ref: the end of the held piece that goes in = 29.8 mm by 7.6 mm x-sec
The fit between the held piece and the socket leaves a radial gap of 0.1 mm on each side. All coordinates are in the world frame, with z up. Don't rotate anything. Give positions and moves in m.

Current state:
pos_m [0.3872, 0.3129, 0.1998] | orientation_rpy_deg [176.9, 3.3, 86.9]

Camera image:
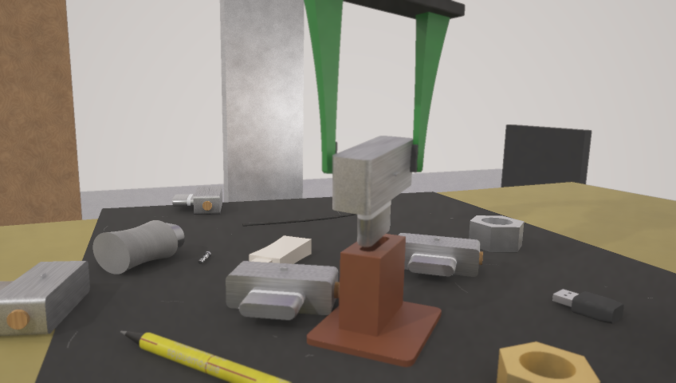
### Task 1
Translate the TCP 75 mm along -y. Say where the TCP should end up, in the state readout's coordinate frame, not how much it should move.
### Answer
[0.3872, 0.2379, 0.1998]
